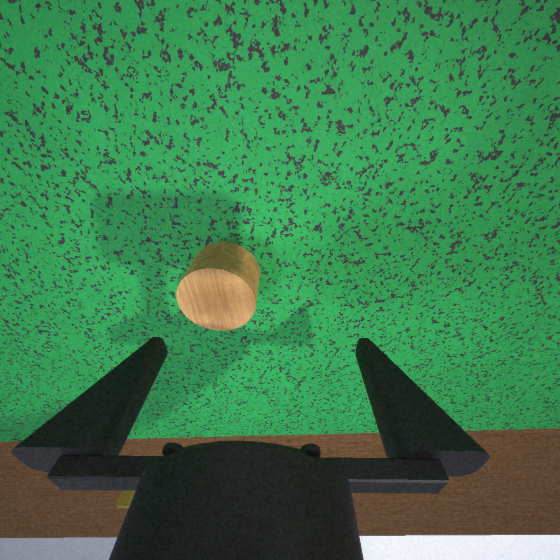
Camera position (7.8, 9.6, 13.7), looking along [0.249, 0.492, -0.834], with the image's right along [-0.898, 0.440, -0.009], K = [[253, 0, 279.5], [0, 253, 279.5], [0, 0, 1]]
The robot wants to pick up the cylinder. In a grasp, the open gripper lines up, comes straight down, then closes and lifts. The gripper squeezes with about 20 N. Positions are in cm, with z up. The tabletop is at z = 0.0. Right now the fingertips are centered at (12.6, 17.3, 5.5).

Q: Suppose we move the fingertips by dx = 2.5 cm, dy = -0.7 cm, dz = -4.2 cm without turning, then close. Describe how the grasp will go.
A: It's held firmly, and lifts cleanly.
